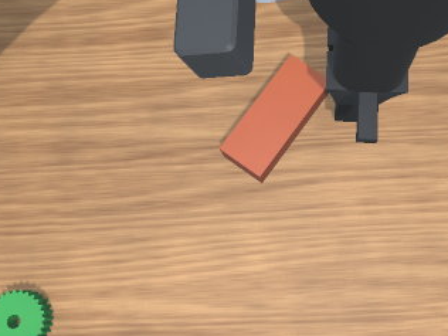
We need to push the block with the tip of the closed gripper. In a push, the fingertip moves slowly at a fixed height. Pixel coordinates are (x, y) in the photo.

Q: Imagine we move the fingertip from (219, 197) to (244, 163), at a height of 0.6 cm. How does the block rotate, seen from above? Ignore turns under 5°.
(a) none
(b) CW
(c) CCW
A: a
